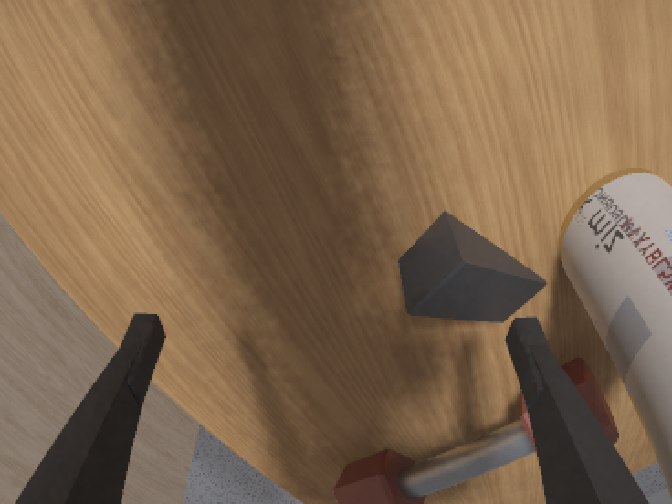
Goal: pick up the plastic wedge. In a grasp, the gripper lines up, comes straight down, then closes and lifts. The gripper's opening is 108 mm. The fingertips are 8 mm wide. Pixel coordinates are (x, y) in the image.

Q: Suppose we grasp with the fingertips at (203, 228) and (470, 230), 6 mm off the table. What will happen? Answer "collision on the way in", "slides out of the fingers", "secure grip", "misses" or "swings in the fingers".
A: collision on the way in
